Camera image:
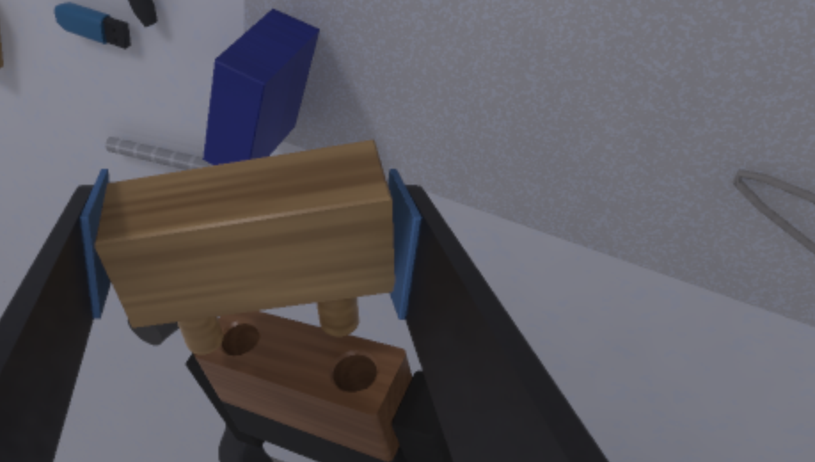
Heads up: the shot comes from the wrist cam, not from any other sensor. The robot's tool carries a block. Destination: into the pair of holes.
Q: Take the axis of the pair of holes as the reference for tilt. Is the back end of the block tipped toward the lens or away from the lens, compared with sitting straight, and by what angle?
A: Toward the lens, 4°
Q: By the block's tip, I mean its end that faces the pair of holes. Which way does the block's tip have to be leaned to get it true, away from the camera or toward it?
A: Toward
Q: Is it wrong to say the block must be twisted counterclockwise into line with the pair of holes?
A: Yes
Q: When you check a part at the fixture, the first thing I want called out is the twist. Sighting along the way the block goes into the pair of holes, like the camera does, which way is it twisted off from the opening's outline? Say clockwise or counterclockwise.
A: counterclockwise
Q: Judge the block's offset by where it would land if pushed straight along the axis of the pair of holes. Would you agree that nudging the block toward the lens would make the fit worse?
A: No
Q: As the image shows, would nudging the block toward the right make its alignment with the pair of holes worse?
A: No
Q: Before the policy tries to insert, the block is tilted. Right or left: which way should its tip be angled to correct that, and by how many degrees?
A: Right, 7 degrees
